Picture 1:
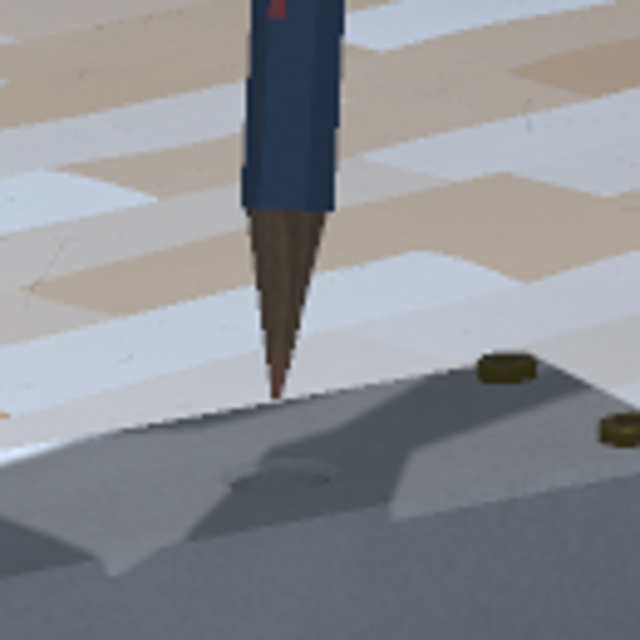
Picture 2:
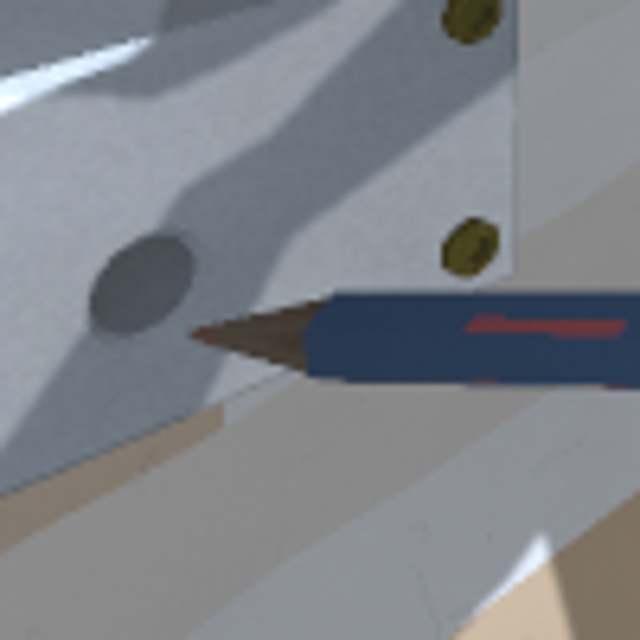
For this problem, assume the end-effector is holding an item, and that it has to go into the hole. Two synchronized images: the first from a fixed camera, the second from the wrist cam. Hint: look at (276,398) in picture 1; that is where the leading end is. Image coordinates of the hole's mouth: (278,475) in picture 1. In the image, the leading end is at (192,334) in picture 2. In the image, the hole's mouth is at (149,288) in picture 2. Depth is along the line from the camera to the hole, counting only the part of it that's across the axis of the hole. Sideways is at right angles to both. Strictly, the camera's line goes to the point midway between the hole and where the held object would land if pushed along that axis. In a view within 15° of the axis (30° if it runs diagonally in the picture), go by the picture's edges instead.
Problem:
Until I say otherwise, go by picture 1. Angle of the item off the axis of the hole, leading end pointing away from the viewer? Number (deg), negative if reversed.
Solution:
-15.7
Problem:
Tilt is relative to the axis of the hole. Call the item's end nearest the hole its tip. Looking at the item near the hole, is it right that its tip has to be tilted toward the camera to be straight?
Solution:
No
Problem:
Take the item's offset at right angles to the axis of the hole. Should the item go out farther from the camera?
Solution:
Yes
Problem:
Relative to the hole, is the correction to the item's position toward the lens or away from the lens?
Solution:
Away from the lens
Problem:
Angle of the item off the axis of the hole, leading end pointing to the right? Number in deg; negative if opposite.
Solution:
-5.9
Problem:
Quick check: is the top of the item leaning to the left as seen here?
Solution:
No.
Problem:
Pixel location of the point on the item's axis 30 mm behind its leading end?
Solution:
(298,5)
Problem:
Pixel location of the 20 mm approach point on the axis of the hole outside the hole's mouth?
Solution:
(266,222)
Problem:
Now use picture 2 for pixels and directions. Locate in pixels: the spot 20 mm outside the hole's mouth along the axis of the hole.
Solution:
(306,367)
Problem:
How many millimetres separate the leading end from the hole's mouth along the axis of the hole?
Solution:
6.5 mm
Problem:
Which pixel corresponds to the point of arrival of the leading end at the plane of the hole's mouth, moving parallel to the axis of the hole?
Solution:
(142,308)
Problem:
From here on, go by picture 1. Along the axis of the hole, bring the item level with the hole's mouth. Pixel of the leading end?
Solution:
(280,480)
